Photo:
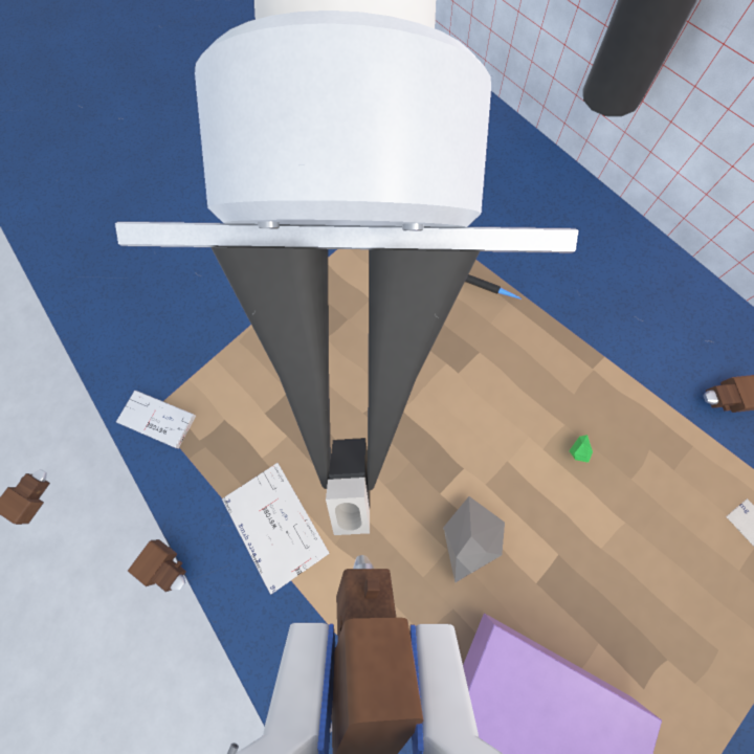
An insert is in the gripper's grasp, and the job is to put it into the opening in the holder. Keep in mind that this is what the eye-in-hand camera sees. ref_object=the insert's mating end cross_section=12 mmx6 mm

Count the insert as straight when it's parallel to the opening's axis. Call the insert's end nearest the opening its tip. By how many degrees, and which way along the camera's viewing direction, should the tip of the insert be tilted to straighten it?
2° away from the camera
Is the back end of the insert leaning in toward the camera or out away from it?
away
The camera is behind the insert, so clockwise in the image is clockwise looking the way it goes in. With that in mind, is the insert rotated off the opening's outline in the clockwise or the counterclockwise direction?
It's rotated off in the clockwise direction.
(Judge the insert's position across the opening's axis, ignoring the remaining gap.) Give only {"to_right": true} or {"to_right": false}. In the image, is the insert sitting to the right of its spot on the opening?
{"to_right": true}
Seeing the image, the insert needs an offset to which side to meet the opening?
The left
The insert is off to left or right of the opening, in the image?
Right
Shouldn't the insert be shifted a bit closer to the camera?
Yes
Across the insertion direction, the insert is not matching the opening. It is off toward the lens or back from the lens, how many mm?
Back from the lens, 5.1 mm.
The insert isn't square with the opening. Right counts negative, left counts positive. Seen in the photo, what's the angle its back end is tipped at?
-6°
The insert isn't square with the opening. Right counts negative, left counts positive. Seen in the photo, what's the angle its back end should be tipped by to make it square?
6°
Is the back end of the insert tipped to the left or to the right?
right
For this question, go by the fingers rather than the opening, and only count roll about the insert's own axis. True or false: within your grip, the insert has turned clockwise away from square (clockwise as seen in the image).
True
